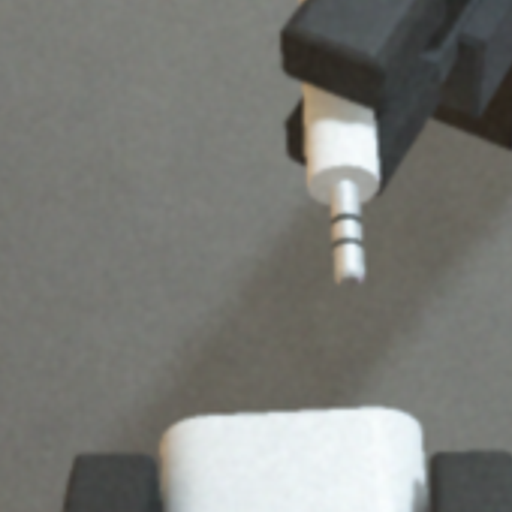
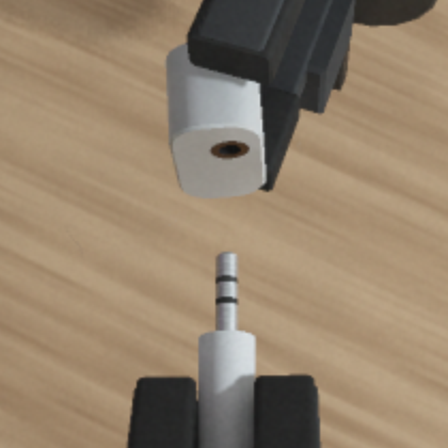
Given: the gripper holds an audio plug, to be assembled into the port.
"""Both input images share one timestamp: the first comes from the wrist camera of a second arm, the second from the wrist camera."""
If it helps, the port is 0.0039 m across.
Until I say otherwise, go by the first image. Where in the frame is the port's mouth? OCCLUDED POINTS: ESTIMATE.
(341, 428)
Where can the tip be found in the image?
(349, 281)
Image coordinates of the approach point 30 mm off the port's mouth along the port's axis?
(328, 200)
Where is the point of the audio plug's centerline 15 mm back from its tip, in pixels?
(343, 179)
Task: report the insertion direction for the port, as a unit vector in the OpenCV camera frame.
[0.07, 0.88, -0.47]
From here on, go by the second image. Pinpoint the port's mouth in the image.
(229, 149)
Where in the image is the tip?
(226, 254)
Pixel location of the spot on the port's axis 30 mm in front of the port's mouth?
(241, 319)
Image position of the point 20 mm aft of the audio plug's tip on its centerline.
(226, 375)
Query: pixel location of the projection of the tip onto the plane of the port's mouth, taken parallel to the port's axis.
(219, 145)
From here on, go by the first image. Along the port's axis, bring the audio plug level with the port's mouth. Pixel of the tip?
(359, 433)
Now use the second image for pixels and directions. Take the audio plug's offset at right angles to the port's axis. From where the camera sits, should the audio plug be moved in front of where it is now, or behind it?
behind
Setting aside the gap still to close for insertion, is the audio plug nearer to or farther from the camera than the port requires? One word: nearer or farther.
nearer
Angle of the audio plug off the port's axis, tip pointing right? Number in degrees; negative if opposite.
4
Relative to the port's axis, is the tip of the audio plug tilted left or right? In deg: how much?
4 deg right
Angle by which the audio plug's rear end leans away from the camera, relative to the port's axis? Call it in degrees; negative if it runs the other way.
0
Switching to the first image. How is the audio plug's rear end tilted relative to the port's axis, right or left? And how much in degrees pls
0 deg
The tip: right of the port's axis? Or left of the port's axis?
Right
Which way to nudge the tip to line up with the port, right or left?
Left
